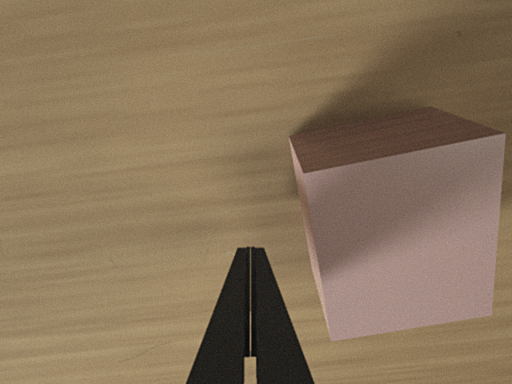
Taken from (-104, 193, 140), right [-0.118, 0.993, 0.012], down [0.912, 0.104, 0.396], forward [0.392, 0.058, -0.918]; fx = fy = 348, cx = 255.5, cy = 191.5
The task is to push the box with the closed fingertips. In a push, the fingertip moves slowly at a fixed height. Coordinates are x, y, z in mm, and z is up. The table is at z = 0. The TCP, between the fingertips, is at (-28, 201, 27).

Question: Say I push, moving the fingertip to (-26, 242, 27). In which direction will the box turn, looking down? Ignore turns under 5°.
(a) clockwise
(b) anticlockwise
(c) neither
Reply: b
